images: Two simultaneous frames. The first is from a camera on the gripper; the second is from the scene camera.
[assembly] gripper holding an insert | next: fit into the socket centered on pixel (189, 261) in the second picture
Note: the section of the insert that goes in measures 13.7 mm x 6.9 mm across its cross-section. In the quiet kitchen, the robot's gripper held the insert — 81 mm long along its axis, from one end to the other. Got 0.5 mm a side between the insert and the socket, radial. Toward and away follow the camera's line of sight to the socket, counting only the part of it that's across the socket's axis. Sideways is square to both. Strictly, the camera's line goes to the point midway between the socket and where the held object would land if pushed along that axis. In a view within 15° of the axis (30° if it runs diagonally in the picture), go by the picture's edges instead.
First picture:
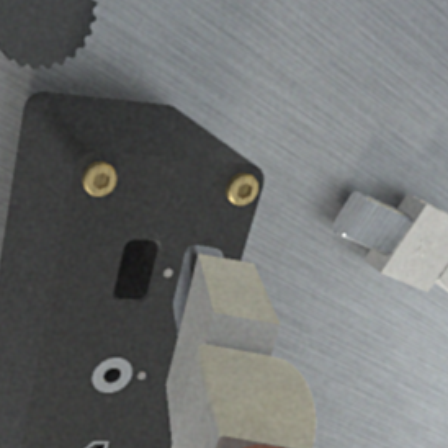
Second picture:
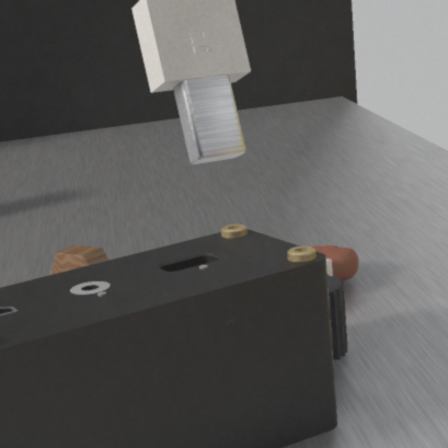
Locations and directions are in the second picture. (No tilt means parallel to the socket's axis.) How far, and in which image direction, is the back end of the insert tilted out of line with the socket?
6.5° to the left
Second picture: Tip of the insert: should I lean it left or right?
Left.
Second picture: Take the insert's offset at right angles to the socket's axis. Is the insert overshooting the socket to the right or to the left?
right
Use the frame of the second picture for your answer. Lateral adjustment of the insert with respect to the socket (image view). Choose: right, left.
Left
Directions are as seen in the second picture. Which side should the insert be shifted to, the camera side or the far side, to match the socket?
The camera side, 5 mm.
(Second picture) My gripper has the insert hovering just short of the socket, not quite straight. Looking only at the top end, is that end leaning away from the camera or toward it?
Away from the camera.
